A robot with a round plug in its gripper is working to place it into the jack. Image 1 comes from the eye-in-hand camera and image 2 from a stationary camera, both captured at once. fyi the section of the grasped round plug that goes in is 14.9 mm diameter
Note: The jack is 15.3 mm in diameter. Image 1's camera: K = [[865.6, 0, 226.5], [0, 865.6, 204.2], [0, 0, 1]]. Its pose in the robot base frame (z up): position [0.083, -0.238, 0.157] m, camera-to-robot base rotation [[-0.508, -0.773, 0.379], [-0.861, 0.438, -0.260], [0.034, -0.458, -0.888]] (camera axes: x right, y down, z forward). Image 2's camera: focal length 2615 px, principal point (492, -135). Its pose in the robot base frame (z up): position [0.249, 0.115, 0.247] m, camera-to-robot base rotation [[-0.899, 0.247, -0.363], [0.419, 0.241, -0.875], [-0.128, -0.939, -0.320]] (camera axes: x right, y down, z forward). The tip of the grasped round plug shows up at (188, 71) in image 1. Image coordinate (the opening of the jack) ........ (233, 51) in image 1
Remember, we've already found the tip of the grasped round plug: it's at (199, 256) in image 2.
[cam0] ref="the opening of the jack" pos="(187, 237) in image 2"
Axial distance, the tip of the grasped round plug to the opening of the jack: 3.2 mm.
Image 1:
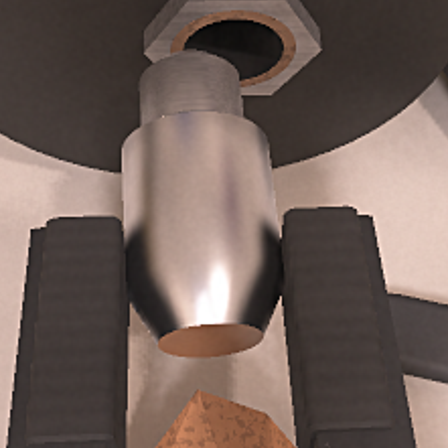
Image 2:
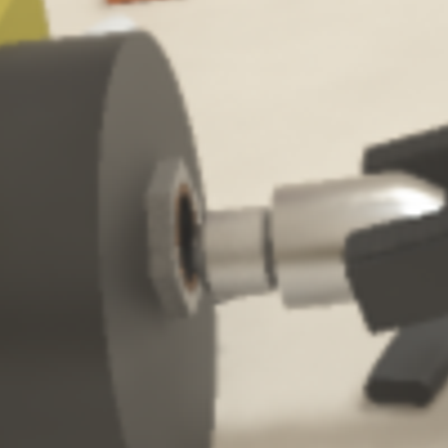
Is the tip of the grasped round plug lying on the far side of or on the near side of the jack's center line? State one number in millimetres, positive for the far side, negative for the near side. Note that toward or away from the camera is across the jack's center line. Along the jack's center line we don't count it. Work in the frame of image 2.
-6

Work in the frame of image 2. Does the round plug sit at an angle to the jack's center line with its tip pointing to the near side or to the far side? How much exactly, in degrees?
near side, 2 degrees

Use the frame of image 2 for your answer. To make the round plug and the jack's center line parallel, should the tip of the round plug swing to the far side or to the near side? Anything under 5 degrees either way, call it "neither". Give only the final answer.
neither

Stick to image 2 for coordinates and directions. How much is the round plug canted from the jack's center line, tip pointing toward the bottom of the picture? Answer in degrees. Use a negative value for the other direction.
1
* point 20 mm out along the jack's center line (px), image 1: (240, 166)
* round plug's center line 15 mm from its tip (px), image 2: (288, 247)
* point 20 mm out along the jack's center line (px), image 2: (302, 226)
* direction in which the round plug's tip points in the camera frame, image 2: [-0.99, 0.12, 0.05]
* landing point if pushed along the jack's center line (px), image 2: (181, 258)
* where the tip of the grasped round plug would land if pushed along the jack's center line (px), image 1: (187, 54)
